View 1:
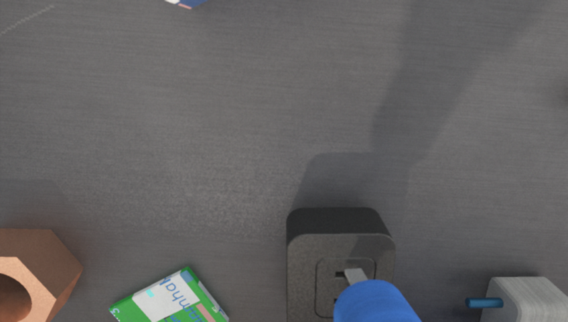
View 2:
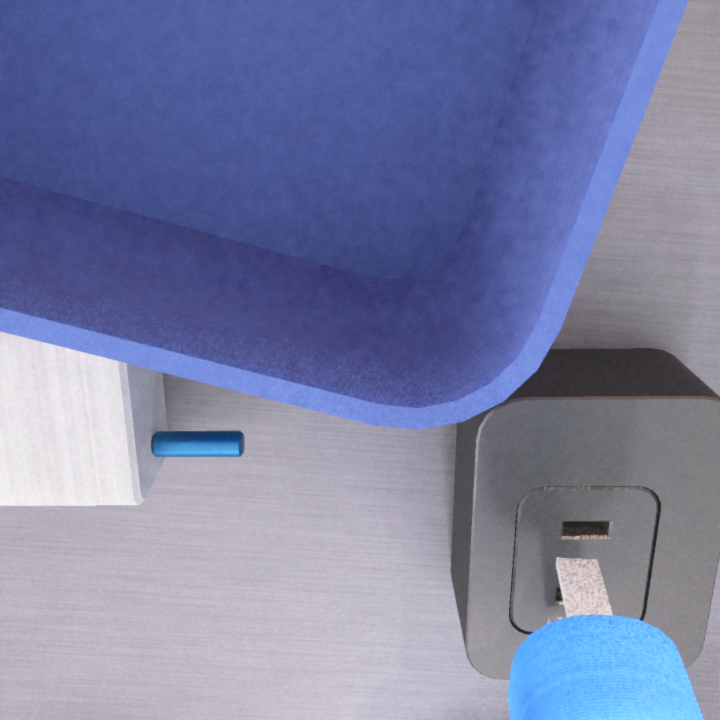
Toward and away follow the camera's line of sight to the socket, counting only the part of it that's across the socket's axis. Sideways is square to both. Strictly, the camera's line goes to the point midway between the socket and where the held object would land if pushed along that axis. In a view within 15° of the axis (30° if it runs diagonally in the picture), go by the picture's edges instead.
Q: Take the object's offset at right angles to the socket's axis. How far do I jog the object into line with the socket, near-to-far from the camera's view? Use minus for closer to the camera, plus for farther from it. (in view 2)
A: -2 mm
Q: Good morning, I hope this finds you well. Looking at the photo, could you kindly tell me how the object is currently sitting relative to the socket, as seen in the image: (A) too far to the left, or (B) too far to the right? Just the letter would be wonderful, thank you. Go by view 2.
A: A
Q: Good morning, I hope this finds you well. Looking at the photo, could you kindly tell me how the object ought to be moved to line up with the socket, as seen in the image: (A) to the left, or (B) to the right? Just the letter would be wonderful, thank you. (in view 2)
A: B
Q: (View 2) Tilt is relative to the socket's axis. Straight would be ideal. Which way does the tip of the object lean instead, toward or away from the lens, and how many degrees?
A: Toward the lens, 4°
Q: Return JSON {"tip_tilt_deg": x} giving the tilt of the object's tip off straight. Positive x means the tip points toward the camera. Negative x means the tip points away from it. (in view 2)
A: {"tip_tilt_deg": 4}
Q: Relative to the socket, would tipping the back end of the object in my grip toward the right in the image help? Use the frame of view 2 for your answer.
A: Yes
